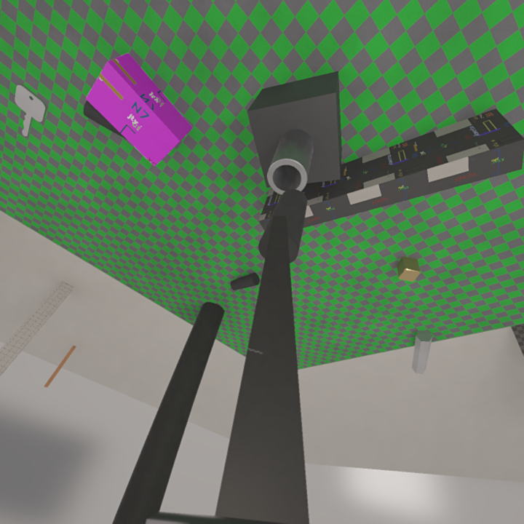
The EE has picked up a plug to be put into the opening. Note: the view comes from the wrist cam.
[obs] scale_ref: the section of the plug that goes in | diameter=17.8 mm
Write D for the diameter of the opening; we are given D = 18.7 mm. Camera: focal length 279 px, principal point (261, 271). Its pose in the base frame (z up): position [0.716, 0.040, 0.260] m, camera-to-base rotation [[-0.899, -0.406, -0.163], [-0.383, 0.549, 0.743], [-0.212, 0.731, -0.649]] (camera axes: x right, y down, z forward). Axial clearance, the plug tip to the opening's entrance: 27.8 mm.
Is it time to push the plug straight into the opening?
No. Swing the plug's rear end 3° to the right, pivoting on its tip. Move the plug 7 mm to the left and 4 mm away from the viewer. Then slide it straight in.
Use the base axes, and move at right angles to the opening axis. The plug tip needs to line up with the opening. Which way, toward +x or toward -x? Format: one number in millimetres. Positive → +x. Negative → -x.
6
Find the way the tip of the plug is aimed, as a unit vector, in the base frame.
[-0.05, 0.02, -1.00]
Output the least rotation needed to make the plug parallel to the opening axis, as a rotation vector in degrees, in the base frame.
[-1, -3, 0]
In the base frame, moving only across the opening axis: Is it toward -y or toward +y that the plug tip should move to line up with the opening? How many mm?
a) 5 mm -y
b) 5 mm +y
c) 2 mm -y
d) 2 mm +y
b
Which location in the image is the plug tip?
(293, 201)
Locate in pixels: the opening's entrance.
(286, 178)
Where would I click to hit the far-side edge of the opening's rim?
(283, 190)
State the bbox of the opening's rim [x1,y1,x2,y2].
[272, 164, 301, 191]
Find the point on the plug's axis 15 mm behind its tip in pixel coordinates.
(288, 216)
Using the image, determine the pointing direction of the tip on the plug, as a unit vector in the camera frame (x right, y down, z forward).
[0.25, -0.70, 0.67]
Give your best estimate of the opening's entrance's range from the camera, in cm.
18.9 cm
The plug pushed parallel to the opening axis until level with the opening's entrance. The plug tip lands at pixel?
(299, 176)
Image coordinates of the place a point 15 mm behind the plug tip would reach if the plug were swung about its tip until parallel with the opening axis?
(289, 217)
